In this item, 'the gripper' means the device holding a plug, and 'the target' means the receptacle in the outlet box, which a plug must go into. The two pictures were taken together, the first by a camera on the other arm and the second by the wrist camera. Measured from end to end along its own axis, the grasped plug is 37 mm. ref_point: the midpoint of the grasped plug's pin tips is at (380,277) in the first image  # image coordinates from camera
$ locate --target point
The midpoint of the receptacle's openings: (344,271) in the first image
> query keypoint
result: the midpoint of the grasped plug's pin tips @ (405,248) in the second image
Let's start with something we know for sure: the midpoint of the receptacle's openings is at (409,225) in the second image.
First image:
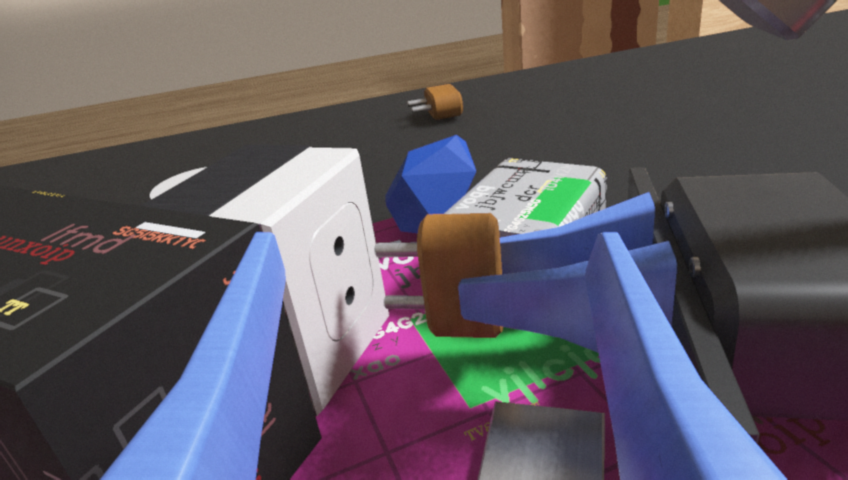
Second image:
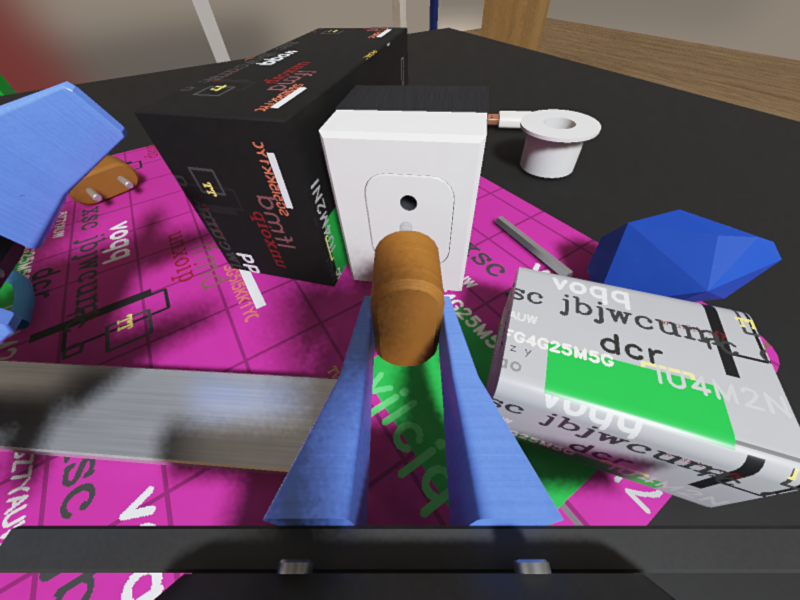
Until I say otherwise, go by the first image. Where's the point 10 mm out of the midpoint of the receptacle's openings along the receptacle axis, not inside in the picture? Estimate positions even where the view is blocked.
(372,274)

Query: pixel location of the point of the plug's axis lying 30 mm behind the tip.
(475,276)

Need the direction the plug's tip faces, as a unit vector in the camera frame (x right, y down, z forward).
[-0.97, 0.02, 0.22]

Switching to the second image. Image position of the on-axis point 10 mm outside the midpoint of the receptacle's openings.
(404,241)

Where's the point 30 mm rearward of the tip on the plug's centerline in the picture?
(406,313)

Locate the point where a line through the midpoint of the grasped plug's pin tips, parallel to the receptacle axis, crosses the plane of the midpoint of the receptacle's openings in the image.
(411,227)

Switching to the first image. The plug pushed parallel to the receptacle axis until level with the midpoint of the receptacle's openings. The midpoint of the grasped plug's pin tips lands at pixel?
(346,272)

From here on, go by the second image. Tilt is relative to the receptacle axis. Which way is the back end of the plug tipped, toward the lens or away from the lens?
Toward the lens

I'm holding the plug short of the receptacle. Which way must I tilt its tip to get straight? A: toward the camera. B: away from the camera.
A

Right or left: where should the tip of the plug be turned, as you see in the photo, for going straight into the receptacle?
right

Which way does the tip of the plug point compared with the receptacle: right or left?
Left

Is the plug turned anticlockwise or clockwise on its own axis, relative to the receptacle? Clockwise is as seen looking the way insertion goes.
Clockwise

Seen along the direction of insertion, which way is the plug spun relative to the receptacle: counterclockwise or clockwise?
It's spun clockwise.
